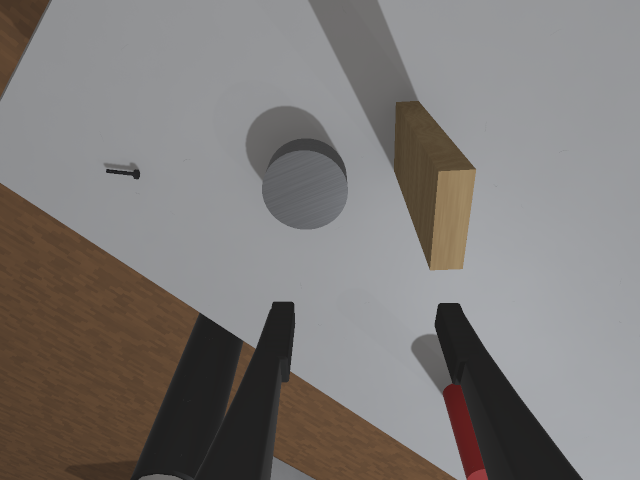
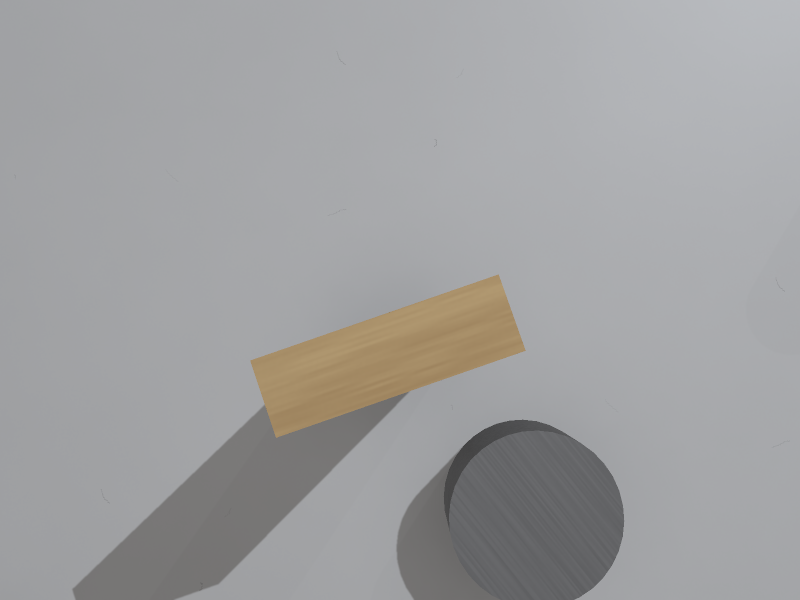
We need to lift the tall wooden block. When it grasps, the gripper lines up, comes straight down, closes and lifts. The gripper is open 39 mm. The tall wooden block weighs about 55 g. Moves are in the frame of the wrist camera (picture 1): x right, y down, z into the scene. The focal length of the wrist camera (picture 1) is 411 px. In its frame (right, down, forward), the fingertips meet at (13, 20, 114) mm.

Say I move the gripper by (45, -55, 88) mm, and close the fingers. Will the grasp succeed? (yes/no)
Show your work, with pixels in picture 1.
Open fingertips: (396, 168) and (476, 169)
Their height above the table: 92 mm
Way in: clear.
The fingers overlap it by 35 mm from their tips.
Width at the pads: 15 mm
Once gripped, the pads press on it head-on.
Weight: about 55 g
Center of mass: (423, 170), 12 mm horizontally from the middle of where it's gripped
The pads can hold that.
Answer: yes

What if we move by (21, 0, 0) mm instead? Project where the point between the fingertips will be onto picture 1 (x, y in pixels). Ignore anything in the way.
(441, 313)
